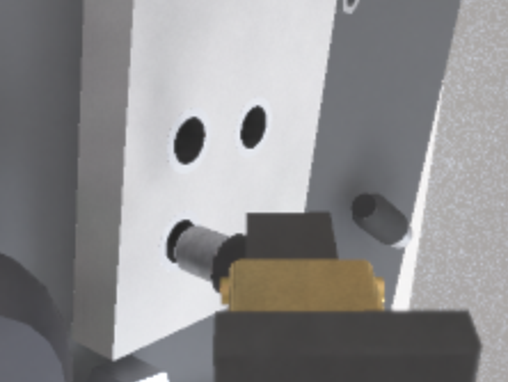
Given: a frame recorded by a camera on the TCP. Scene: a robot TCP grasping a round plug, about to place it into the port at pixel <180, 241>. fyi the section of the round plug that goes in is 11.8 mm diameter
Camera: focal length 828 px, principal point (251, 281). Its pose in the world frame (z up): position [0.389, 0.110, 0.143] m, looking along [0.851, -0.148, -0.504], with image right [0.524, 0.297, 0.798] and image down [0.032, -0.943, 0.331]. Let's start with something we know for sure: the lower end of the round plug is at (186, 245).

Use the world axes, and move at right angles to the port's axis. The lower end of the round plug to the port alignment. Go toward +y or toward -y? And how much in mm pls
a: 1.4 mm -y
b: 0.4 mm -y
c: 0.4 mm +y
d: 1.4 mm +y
a
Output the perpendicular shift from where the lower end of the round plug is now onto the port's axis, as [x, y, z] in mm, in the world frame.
[12.2, -1.4, 0.0]
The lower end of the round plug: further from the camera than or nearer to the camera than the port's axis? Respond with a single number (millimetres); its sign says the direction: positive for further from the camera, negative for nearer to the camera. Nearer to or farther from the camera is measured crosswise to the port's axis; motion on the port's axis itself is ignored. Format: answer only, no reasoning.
-12.3
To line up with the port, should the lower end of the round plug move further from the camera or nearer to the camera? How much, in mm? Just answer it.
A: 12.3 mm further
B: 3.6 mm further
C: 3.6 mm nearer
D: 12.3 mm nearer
A
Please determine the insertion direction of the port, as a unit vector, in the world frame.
[0.00, 0.00, -1.00]
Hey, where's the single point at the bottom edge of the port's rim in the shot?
(172, 262)
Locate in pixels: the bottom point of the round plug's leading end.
(180, 261)
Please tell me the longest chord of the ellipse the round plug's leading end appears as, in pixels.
34 px
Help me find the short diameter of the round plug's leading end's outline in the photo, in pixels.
20 px
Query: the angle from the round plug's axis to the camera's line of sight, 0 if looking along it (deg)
54°
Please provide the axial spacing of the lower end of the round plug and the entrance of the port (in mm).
11.0 mm
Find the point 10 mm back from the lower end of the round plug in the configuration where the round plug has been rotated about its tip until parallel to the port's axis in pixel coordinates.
(218, 258)
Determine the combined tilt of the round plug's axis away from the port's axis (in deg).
0°
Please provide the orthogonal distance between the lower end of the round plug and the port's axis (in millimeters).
12.3 mm
